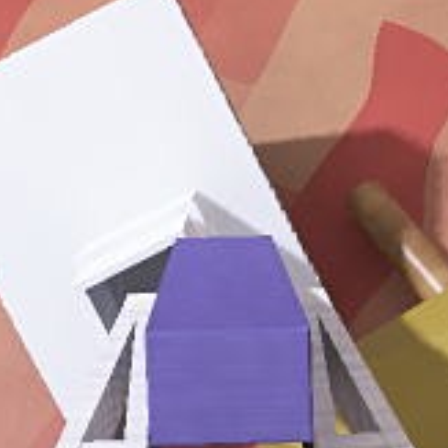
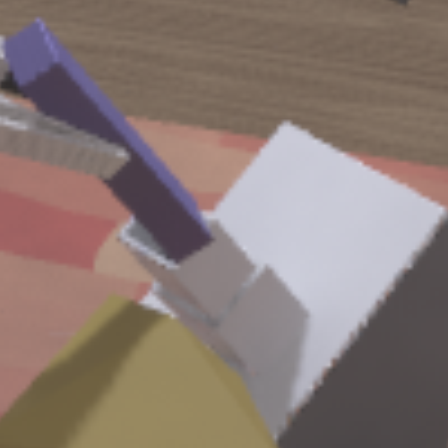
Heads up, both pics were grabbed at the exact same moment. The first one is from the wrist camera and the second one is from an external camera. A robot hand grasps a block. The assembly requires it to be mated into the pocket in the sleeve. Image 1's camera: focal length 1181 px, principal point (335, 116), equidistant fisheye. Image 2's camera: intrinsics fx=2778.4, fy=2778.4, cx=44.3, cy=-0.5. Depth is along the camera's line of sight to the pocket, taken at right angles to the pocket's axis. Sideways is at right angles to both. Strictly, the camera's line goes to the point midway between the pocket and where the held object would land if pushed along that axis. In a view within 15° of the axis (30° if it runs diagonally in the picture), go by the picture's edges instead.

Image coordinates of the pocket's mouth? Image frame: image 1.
(150, 301)
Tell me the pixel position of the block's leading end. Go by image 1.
(224, 270)
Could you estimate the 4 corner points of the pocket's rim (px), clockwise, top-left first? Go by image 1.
(84, 289), (178, 241), (216, 313), (122, 361)
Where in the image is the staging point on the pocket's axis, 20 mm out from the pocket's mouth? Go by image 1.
(141, 324)
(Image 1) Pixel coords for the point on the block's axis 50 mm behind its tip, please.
(227, 332)
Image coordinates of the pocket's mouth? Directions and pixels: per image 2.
(164, 226)
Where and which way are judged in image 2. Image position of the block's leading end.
(185, 231)
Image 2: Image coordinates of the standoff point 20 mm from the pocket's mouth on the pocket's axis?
(125, 183)
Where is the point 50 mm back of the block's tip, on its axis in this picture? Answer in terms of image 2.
(85, 118)
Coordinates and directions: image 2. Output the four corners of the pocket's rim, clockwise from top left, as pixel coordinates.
(157, 192), (204, 219), (170, 262), (124, 233)
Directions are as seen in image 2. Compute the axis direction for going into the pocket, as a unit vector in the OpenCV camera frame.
[0.47, 0.55, 0.69]
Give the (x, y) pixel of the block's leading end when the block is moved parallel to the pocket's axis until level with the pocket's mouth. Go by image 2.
(201, 249)
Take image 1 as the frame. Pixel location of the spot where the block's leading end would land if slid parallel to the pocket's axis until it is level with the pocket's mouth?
(224, 263)
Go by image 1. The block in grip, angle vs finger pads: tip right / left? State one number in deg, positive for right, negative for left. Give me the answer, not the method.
0
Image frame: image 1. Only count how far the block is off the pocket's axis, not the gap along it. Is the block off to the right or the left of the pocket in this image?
The right
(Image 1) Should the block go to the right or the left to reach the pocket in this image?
The left
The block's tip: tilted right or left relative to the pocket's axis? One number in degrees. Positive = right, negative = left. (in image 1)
0
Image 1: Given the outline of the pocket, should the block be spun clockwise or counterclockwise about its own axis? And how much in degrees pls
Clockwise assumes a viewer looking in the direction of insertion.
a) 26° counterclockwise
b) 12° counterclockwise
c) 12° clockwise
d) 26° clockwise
a
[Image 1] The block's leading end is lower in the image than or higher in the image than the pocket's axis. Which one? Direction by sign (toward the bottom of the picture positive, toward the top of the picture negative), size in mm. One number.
-6.0
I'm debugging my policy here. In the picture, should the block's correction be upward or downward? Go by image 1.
Downward
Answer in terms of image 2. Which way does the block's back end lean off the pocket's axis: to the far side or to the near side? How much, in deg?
0°
